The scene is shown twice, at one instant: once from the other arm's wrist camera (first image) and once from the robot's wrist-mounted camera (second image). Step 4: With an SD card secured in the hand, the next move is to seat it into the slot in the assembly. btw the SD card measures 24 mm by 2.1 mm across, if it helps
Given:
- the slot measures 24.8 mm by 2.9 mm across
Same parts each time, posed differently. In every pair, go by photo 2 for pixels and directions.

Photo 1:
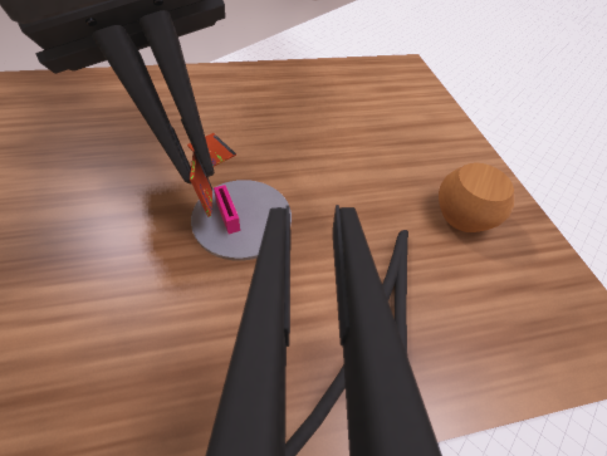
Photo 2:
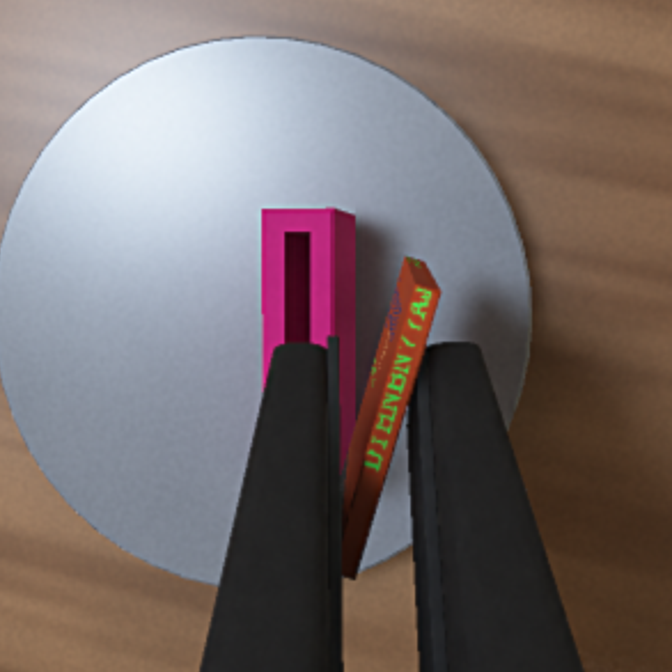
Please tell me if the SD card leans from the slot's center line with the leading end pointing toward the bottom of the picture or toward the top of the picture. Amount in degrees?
5° up

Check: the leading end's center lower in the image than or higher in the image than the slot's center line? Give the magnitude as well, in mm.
1.9 mm lower

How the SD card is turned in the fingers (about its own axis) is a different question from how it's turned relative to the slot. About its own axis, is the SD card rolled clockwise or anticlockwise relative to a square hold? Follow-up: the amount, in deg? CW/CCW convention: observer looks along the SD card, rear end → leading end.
16° clockwise
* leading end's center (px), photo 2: x=382, y=369
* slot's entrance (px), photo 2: x=297, y=349

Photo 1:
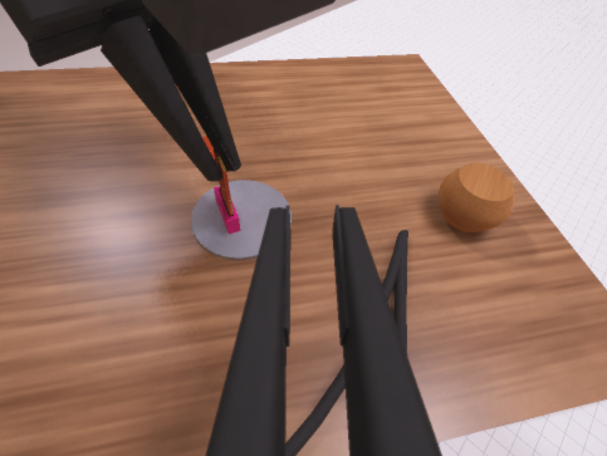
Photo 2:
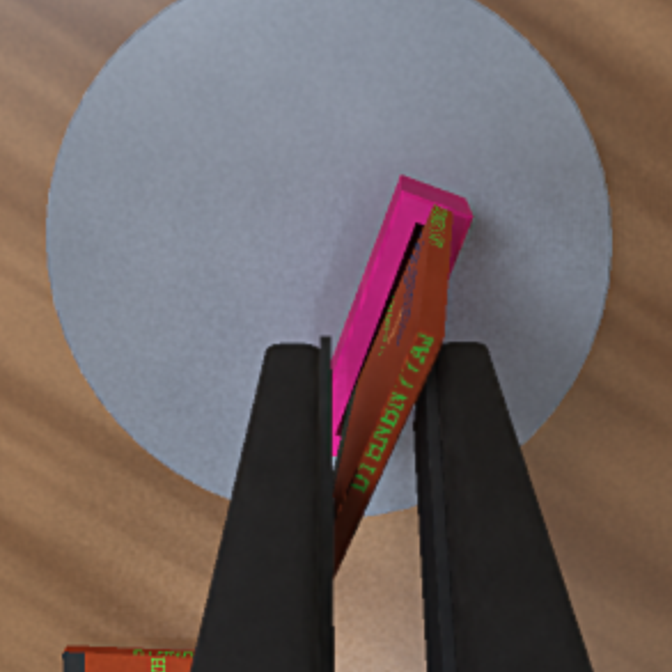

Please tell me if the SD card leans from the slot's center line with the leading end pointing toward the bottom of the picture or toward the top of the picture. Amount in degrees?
9° up

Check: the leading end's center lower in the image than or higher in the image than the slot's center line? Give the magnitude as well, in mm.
3.3 mm higher

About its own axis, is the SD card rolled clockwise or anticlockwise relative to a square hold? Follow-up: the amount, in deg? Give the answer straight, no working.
21° clockwise
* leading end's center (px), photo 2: x=398, y=311
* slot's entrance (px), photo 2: x=387, y=335

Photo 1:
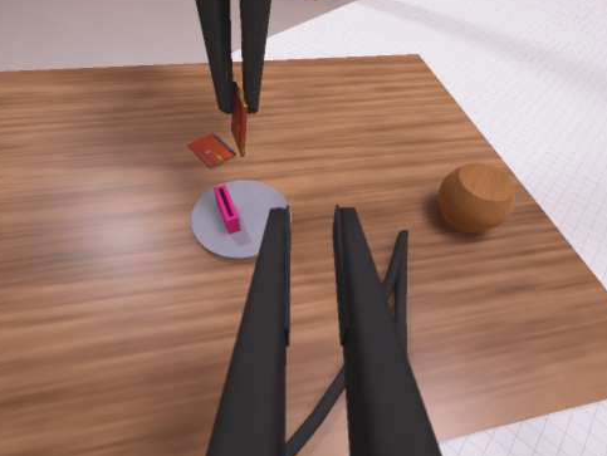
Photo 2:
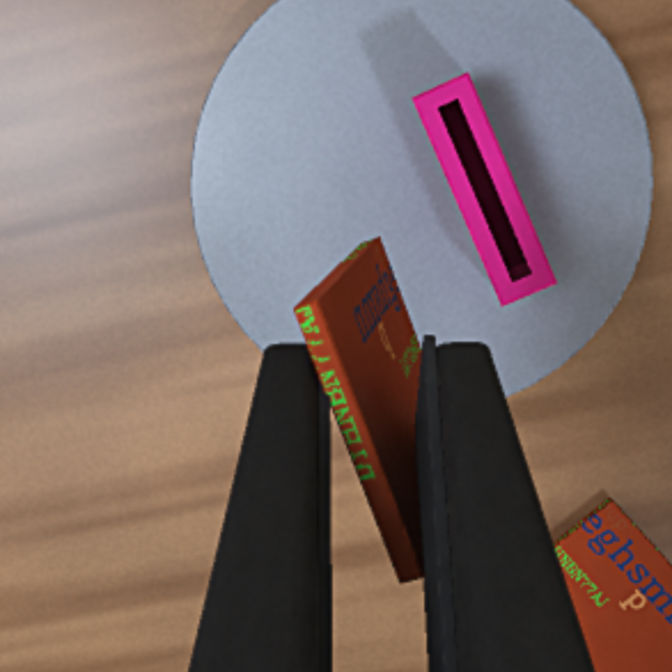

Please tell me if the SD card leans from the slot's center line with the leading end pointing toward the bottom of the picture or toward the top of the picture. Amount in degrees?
3° up

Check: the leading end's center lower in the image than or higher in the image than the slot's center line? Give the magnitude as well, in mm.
13.6 mm lower

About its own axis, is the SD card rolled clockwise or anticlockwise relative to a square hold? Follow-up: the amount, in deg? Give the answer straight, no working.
21° anticlockwise
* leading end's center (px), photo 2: x=411, y=347
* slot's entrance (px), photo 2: x=485, y=191

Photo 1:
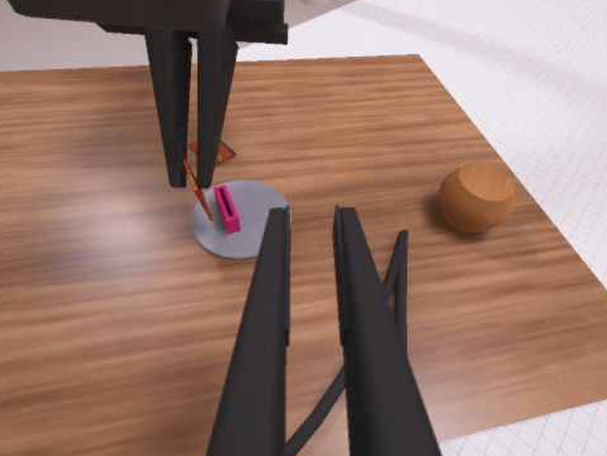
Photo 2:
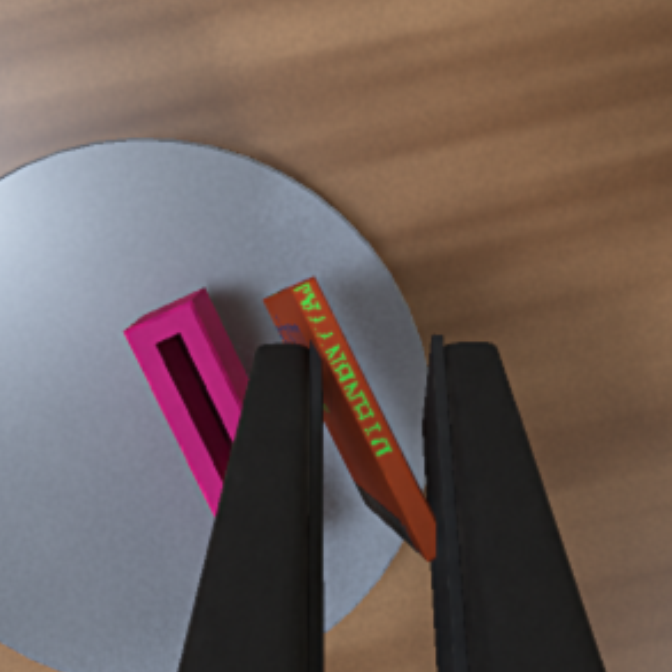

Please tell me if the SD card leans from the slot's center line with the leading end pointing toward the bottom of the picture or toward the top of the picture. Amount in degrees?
8° down

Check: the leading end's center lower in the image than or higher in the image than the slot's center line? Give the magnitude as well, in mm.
5.1 mm higher

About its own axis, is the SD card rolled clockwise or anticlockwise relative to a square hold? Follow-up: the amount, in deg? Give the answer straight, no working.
26° anticlockwise
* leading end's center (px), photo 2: x=323, y=398
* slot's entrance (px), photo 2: x=218, y=444
